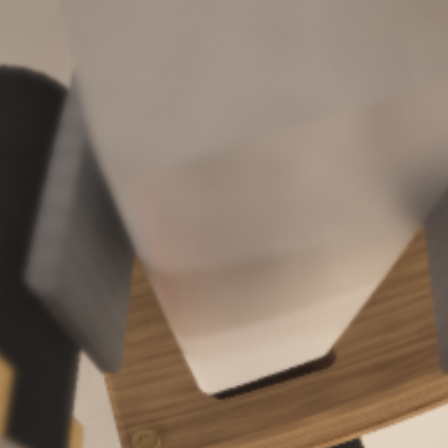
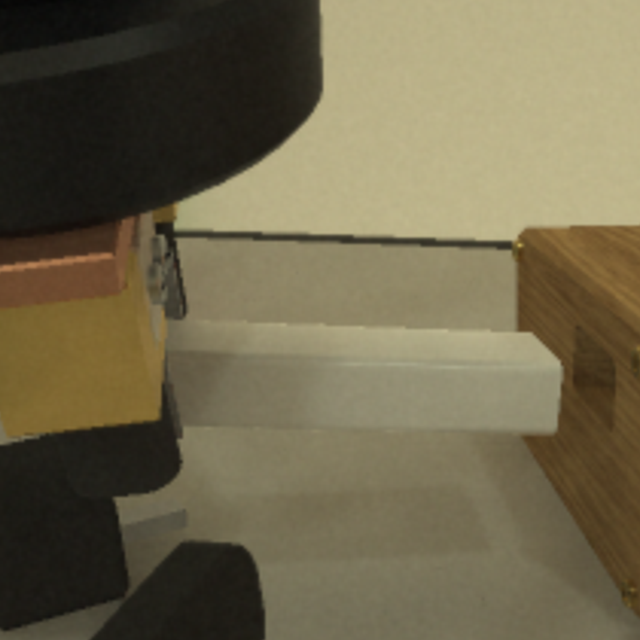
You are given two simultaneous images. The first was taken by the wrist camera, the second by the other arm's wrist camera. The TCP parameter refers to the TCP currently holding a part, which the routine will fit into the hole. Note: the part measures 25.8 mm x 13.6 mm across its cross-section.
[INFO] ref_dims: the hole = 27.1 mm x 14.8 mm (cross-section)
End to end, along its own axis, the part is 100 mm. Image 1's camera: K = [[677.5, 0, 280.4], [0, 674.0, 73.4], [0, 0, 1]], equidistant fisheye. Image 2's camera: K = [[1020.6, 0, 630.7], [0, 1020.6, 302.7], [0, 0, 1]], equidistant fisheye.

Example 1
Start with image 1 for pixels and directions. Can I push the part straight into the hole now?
Not yet. Swing the part's back end 5° toward the top of the picture, pivoting on its tip. Turn it 3° clockwise, as seen from its back end. Shift the part 1.7 mm to the right and 1.0 mm toward the top of the picture. Then push it straight in.

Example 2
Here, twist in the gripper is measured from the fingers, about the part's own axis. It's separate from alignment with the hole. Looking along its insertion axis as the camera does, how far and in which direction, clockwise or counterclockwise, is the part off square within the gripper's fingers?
It's 20° counterclockwise off square in the fingers.
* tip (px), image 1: (256, 342)
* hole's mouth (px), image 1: (265, 351)
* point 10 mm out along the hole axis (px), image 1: (265, 338)
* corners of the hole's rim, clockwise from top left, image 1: (191, 336), (316, 300), (340, 364), (211, 402)
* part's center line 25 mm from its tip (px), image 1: (260, 314)
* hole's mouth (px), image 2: (592, 376)
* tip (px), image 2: (541, 381)
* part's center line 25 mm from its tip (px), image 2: (411, 378)
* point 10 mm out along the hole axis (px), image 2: (543, 379)
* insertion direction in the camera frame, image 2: [0.94, -0.04, 0.33]
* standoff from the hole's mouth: 10.8 mm
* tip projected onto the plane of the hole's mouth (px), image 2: (596, 377)
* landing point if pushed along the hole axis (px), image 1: (256, 355)
